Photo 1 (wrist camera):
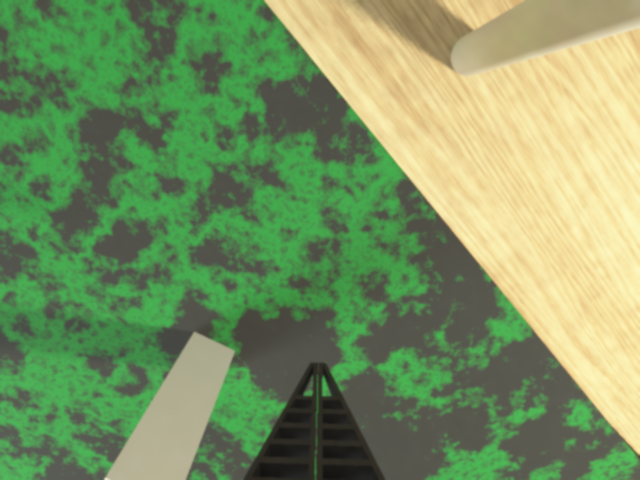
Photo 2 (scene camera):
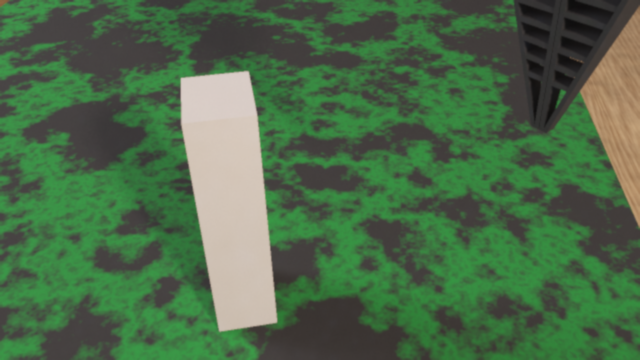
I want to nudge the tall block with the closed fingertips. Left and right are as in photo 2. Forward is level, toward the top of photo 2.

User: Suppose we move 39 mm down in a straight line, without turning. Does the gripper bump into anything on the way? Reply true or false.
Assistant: false
